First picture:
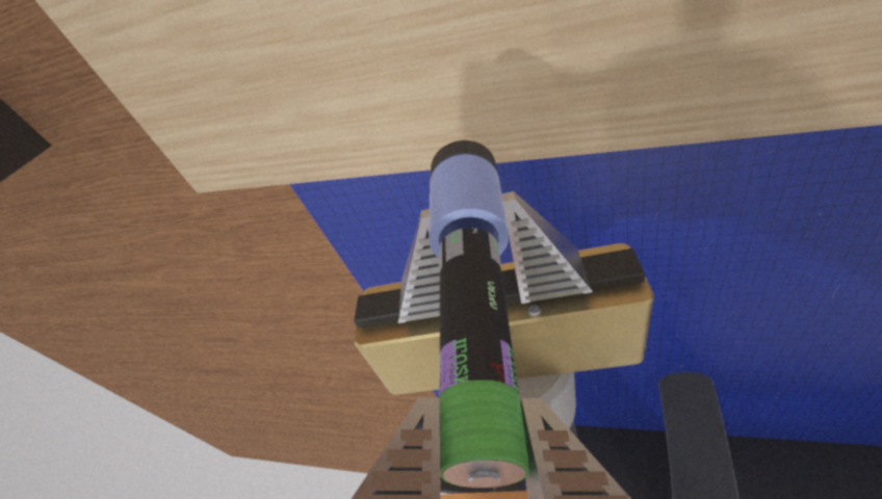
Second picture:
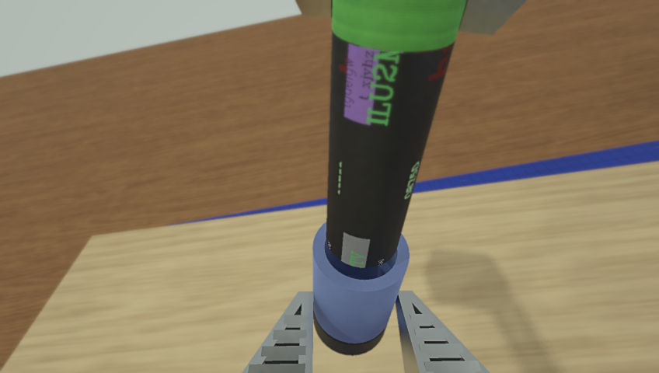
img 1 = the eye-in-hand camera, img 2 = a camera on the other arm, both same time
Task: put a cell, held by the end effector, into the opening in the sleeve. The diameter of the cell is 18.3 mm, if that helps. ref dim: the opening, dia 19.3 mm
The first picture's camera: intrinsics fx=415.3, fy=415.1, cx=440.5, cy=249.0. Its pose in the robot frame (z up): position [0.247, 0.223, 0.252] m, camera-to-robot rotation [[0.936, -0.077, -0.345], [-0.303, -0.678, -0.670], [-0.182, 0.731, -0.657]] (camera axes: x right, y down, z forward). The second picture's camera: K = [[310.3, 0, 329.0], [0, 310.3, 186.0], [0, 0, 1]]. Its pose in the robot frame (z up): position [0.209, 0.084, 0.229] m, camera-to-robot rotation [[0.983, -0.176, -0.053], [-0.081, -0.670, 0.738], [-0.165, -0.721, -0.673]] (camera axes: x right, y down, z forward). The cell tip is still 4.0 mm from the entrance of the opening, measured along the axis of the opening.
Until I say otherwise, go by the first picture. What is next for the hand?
It's lined up and straight, so slide it straight in.
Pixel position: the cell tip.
[468, 248]
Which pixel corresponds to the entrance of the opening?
[468, 239]
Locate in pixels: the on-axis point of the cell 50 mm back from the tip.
[479, 403]
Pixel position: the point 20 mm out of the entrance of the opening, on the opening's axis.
[472, 288]
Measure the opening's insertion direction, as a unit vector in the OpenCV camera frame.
[-0.01, -0.70, 0.71]
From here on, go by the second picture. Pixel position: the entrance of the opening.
[360, 247]
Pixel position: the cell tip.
[361, 237]
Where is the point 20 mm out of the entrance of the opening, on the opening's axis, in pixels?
[369, 192]
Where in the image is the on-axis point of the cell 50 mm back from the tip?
[393, 24]
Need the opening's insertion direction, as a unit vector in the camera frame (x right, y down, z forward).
[-0.03, 0.74, 0.67]
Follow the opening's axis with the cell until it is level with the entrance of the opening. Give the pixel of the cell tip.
[360, 247]
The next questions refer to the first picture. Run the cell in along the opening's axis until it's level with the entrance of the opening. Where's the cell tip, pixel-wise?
[468, 240]
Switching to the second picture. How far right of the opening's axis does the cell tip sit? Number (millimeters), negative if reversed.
0
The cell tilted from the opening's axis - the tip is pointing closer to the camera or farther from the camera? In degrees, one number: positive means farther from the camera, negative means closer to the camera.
0.0
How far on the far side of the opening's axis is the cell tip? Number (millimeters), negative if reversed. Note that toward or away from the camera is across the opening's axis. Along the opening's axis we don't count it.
0
